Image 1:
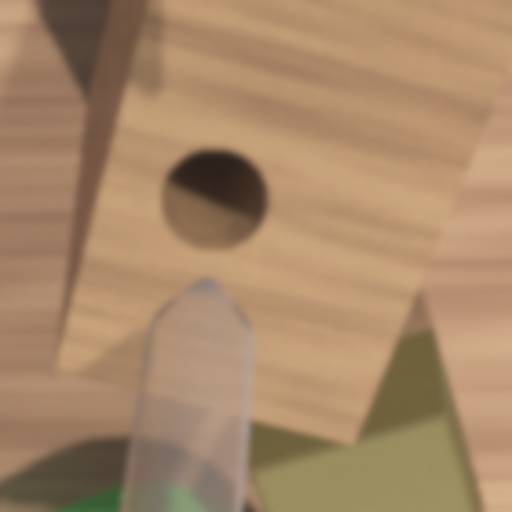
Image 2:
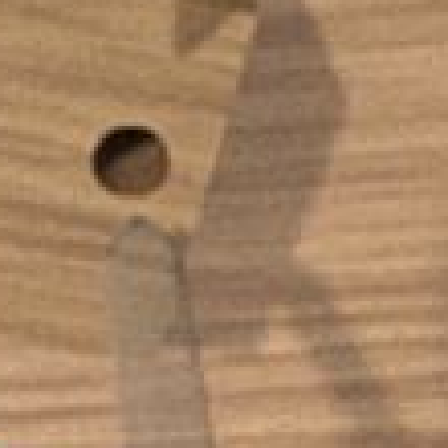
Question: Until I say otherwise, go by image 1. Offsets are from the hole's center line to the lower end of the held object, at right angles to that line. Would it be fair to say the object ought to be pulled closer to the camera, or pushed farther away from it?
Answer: pulled
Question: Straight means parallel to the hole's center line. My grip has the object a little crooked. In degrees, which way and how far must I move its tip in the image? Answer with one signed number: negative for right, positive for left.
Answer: 2.8°
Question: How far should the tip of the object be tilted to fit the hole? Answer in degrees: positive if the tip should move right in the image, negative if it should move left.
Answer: -2.8°
